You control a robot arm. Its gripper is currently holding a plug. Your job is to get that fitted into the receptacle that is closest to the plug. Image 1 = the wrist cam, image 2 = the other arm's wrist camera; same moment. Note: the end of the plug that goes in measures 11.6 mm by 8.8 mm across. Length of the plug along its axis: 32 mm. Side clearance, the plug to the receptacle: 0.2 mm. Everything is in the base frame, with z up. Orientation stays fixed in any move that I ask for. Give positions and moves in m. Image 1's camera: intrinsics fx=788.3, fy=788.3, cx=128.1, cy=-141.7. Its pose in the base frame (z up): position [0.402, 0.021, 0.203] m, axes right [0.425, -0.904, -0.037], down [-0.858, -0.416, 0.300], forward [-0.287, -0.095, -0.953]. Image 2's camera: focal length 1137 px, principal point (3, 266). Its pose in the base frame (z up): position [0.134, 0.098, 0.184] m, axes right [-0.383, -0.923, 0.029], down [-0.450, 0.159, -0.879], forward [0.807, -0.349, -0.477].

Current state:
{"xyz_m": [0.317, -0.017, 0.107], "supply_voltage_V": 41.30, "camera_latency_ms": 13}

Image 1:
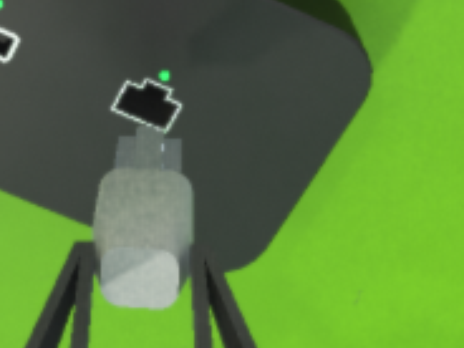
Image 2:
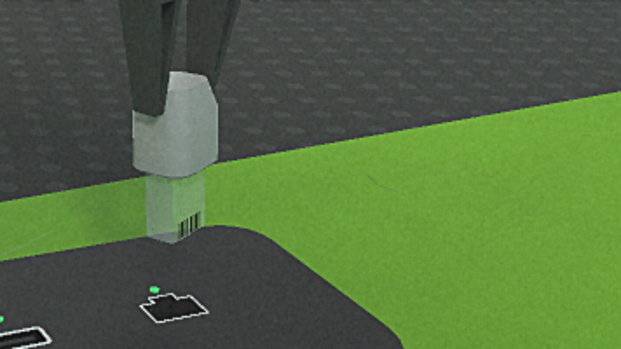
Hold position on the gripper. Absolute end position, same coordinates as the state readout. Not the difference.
[0.317, -0.017, 0.107]

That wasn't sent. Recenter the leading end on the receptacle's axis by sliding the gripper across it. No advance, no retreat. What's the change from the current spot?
[-0.003, 0.000, 0.000]
